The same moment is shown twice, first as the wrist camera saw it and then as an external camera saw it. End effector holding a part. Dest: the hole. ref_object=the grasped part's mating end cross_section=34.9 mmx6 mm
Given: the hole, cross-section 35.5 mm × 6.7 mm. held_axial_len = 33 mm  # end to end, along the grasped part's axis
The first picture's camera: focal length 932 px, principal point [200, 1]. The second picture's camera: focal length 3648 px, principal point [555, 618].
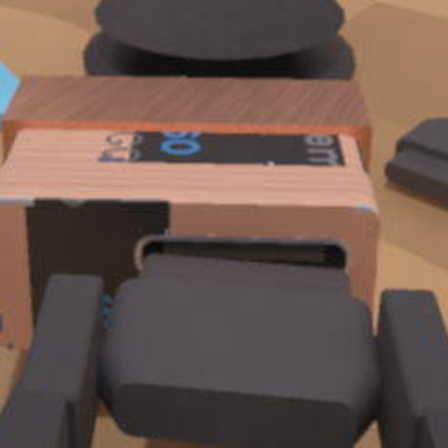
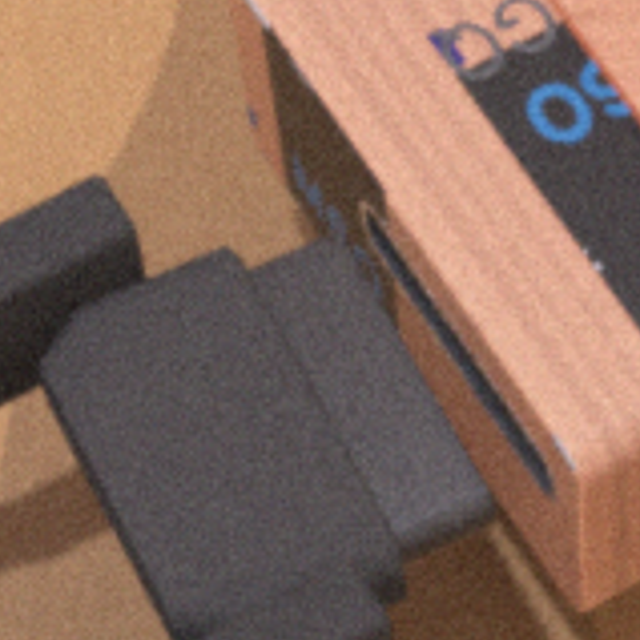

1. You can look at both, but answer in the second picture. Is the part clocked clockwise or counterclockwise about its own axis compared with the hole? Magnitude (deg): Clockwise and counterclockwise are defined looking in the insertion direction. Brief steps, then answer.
Across its leading end, its midline runs from [337, 238] to [497, 516]
Matched to the hole, that would run from [337, 240] to [497, 514]
So it's rolled about 1° clockwise
Answer: clockwise, 1 degree
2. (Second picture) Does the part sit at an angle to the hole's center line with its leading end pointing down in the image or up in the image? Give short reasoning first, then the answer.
Leading end at [415, 374]
30 mm back along its center line: [134, 500]
If it were straight, that would be at [144, 518]
The difference has a component of 21.2 px up in the image
At about 10.51 px/mm, that's 21.2 / 10.51 = 2.0 mm
Its tail end leans asin(2.0 / 30) = 4° that way, so its leading end points down in the image
Answer: down
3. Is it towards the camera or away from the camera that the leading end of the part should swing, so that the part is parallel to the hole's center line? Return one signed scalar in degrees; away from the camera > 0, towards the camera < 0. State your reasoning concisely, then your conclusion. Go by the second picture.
If it were straight, the part would be seen about 78° from end-on
It's seen about 79° from end-on
Its tail end leans 79 - 78 = 1° away from the camera, so its leading end points towards the camera
Answer: 1
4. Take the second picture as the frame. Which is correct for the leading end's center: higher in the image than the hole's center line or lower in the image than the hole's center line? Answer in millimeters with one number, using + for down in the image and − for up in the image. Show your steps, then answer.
Leading end at [415, 374], hole at [457, 349]
Gap along the axis ≈ 4.8 mm
Pushed straight in, it lands at [458, 352]
Its miss has a component of 2.7 px down in the image
Scale that way ≈ 10.29 px/mm
Offset = 2.7 / 10.29 = 0.3 mm
Answer: 0.3
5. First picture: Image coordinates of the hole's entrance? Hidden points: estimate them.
[243, 258]
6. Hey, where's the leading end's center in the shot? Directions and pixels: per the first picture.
[245, 276]
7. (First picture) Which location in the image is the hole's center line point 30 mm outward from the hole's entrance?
[247, 383]
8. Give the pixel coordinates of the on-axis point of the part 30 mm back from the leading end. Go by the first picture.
[235, 405]
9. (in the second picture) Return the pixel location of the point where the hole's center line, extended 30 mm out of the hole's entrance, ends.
[187, 493]
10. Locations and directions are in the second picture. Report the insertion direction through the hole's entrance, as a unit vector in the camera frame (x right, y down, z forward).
[0.85, -0.47, 0.22]
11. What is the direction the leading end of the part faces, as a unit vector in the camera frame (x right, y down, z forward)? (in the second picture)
[0.89, -0.41, 0.20]
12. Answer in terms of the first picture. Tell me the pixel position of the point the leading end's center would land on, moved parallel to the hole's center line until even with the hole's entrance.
[244, 259]
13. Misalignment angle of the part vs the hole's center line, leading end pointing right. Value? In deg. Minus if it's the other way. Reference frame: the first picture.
4
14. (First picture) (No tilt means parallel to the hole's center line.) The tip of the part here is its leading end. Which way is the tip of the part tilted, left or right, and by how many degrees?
Right, 4 degrees
